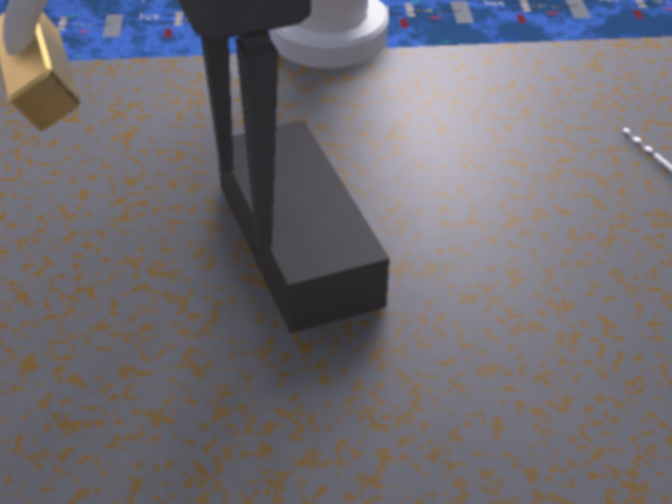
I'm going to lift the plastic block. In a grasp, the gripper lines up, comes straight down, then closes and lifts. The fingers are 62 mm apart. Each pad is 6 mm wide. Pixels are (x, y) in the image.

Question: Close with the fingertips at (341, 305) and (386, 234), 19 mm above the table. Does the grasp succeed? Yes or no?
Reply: No
